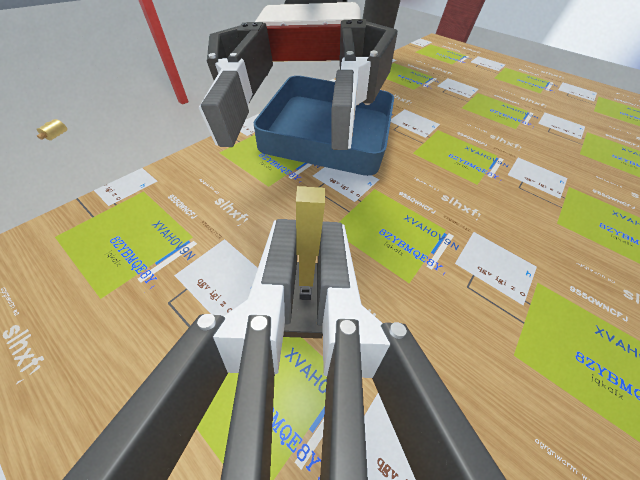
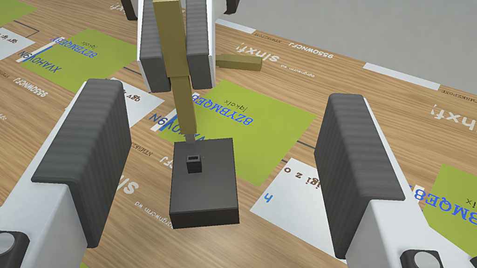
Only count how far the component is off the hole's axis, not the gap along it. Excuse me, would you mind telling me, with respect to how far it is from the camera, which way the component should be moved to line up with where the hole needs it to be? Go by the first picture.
Farther from the camera
